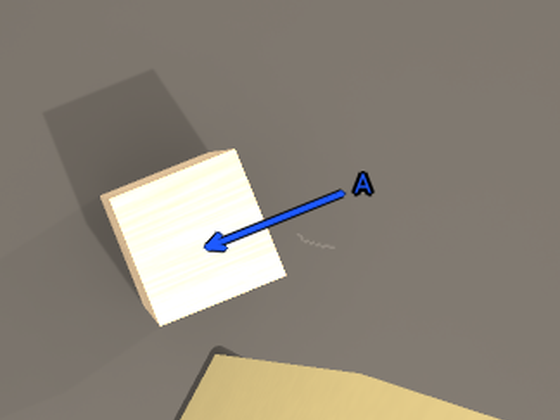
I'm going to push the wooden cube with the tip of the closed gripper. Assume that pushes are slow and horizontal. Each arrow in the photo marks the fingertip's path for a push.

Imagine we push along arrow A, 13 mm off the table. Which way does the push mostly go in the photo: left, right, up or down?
left

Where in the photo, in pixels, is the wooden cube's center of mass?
(186, 232)

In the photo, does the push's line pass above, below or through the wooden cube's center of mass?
Below it

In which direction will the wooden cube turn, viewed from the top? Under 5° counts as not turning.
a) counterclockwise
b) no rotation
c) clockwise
c
